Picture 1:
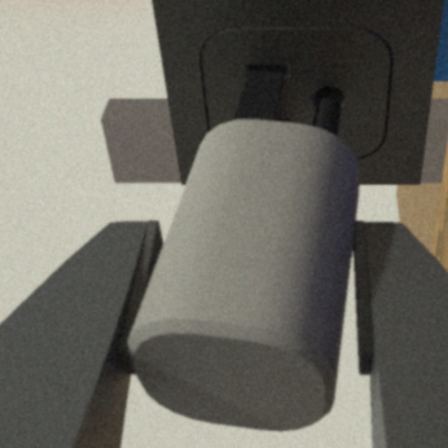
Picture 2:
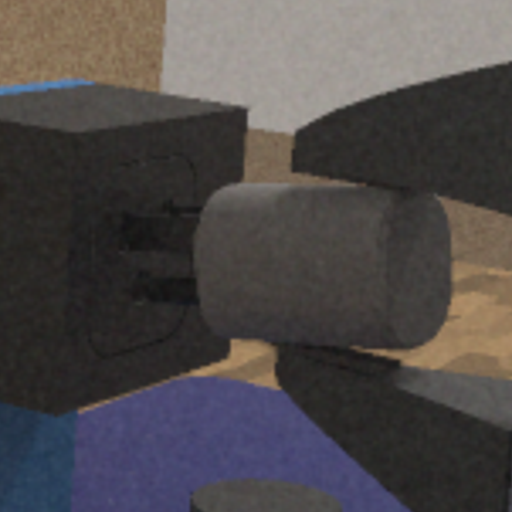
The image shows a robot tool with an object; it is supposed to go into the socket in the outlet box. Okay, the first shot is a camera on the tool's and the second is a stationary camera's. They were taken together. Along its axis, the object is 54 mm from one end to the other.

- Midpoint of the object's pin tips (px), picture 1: (297, 103)
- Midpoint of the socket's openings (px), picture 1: (297, 99)
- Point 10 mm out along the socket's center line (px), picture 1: (295, 135)
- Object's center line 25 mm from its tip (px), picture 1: (272, 208)
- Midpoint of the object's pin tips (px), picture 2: (151, 256)
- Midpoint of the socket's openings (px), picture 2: (143, 254)
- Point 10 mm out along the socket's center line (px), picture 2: (191, 264)
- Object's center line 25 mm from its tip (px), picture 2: (271, 261)
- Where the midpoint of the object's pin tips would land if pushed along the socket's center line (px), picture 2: (144, 254)
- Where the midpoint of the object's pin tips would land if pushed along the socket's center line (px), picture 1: (297, 98)
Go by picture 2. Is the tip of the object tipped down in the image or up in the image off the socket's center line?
Down
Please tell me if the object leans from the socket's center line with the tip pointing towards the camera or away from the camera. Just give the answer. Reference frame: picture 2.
Away
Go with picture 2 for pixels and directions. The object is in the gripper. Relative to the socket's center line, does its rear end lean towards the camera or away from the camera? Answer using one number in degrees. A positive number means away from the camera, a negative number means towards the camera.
-4
